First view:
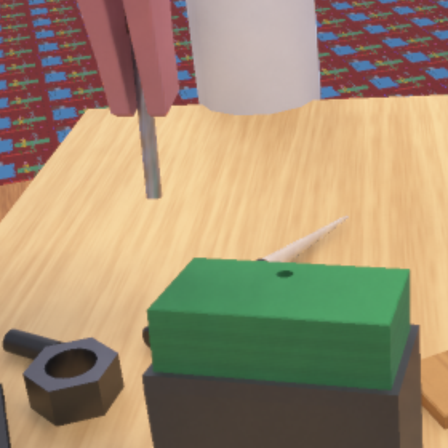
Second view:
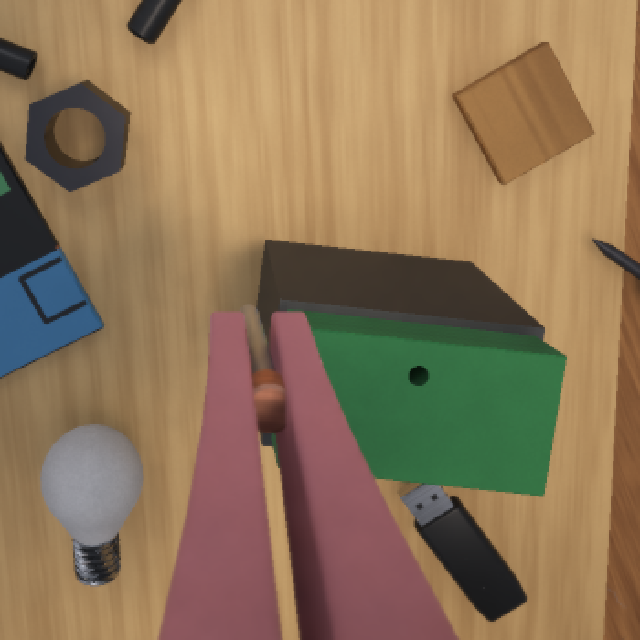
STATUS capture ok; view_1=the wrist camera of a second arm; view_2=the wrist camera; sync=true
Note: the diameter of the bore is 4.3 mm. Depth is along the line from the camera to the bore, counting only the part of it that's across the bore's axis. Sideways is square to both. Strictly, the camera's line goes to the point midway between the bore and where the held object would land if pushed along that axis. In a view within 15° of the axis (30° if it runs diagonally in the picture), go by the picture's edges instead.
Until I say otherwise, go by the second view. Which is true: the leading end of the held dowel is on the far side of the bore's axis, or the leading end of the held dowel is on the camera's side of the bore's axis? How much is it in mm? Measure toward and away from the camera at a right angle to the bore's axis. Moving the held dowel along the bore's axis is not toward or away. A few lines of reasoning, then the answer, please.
The second view: tip at (248,315), bore at (418,376)
The first view: tip at (154,196), bore at (284,274)
Let g be the gap along the axis, d the offset away from the second view's camera, and s the offset to the right in the second view
s ≈ -22.7 mm
In the second view it looks -27.4 mm out along the axis: 0.39 g + 0.91 d + 0.15 s = -27.4
In the first view it looks 22.2 mm out along the axis: 0.91 g - 0.38 d + 0.14 s = 22.2
Solving: g = 14.3 mm, d = -32.5 mm
Answer: 32.5 mm to the camera's side
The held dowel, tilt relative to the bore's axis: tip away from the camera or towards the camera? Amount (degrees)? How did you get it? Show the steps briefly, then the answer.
If it were straight, the held dowel would be seen about 14° from end-on
It's seen about 14° from end-on
Its back end leans 14 - 14 = 0°
Answer: 0°
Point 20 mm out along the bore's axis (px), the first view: (280,197)
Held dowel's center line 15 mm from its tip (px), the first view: (148,141)
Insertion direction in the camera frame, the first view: [0.03, 0.95, 0.32]
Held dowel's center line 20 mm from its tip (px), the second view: (255,344)
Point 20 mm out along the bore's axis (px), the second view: (447,410)
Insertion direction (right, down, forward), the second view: [0.00, -0.11, 0.99]
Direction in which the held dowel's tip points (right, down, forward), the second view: [0.00, -0.11, 0.99]
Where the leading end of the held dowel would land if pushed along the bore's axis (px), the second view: (244,298)
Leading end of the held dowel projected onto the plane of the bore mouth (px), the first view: (159,247)
